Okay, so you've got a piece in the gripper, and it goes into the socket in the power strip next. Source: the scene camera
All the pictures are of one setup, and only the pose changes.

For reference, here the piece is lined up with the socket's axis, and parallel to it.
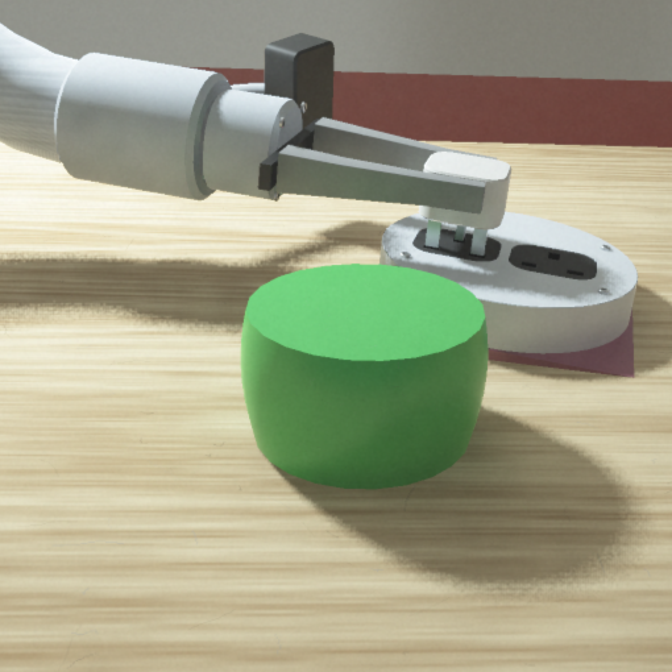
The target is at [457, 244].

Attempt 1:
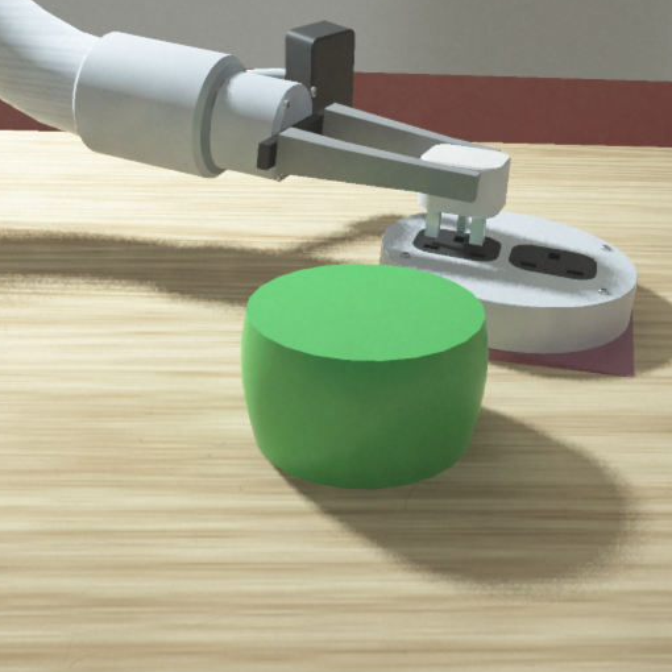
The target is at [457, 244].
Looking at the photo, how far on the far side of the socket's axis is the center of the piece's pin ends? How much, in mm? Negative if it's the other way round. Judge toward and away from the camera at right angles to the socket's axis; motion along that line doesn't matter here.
5.1

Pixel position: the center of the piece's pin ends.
[458, 234]

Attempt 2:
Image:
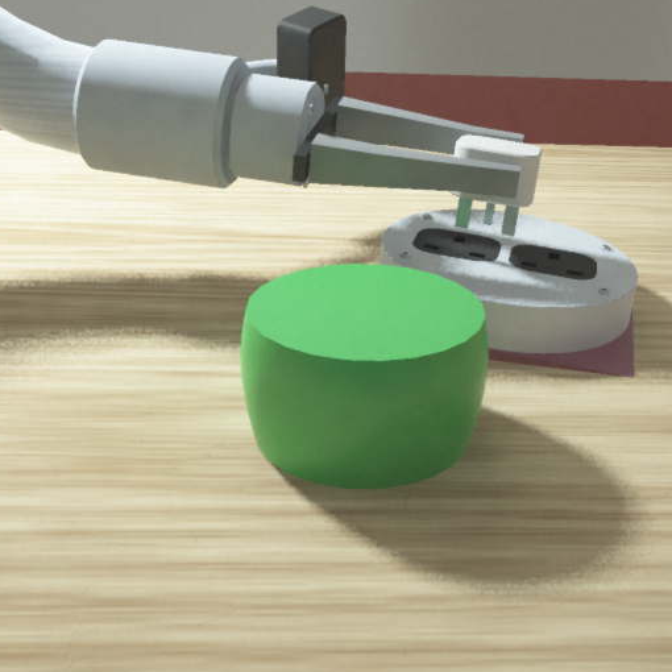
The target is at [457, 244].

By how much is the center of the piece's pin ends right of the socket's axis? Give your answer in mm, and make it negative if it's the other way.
12.5

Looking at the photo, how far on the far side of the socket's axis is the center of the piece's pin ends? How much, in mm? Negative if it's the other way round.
-1.0

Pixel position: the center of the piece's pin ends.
[486, 226]

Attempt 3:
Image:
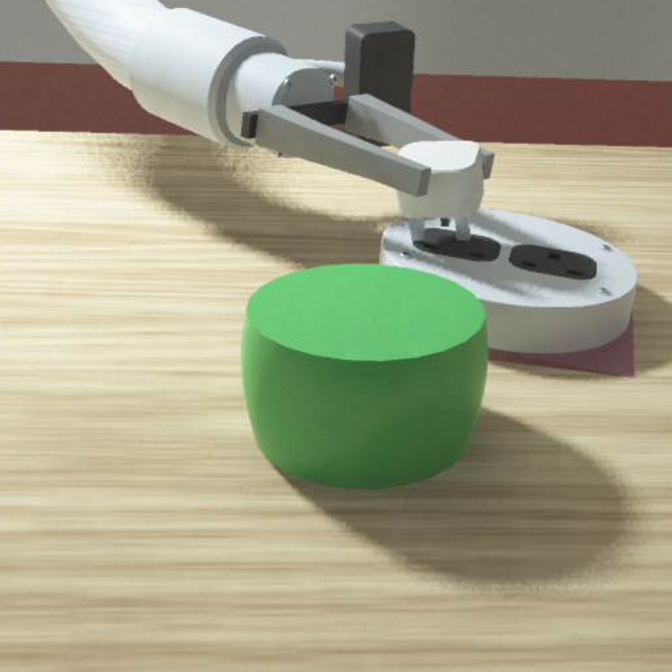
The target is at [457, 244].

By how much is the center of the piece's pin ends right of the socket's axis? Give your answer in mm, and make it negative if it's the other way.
-7.4

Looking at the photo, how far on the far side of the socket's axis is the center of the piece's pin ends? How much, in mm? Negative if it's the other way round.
4.7

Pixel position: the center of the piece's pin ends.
[443, 230]

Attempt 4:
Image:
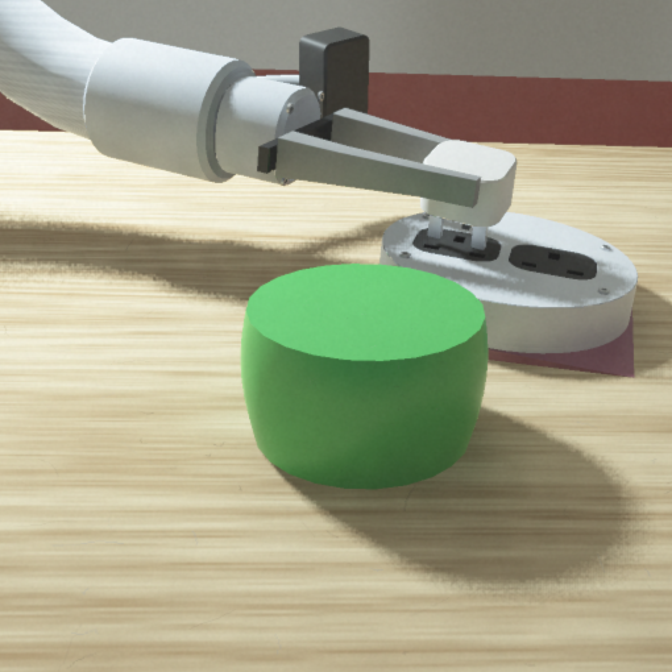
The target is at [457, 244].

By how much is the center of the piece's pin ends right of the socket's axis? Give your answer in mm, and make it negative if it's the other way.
1.8

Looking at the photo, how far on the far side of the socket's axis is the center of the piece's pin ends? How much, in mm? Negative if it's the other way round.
2.9

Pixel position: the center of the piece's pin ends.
[462, 233]

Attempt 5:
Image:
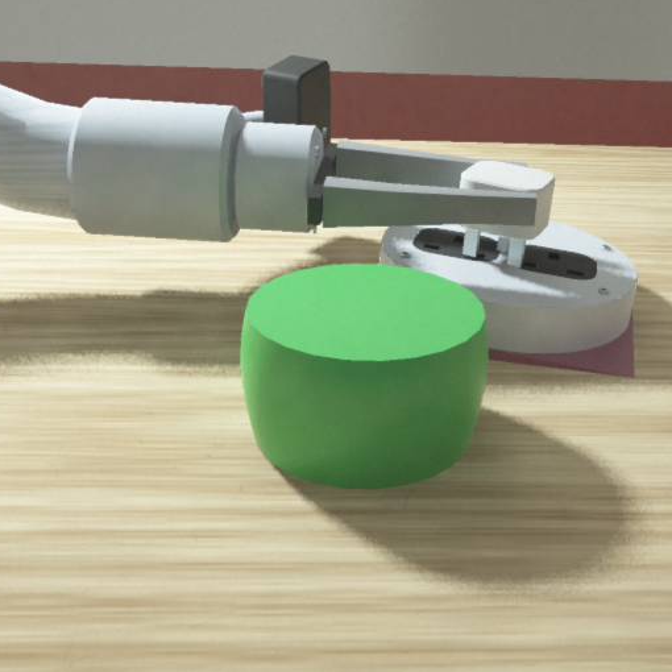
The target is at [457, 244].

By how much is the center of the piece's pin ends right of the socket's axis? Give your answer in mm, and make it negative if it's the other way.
20.1

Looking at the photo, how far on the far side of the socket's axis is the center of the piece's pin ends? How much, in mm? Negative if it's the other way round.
-8.0

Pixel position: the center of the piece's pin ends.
[498, 254]
